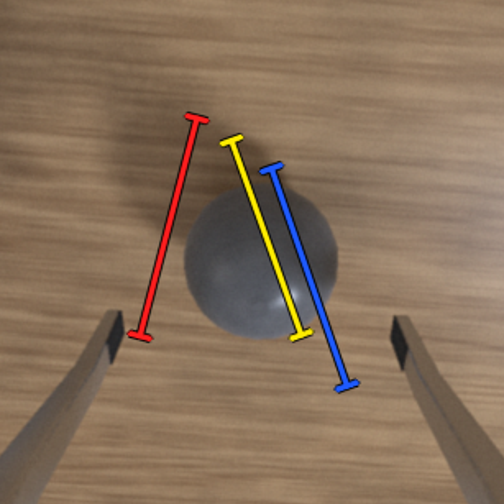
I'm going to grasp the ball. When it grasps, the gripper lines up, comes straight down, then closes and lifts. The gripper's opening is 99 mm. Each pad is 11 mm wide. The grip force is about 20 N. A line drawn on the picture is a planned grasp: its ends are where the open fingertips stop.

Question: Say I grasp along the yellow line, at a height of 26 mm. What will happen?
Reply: It's held firmly, and lifts cleanly.
